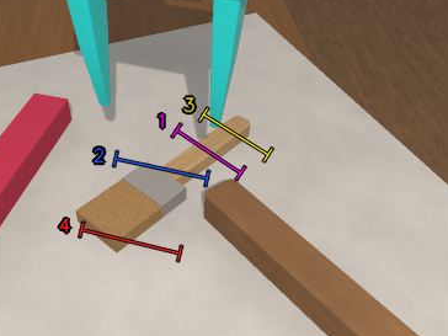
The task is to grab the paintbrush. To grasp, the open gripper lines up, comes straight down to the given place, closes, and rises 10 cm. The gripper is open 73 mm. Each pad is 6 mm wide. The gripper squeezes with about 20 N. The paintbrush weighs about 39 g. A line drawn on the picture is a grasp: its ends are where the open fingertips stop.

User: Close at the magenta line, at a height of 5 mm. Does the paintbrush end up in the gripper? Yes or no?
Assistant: Yes
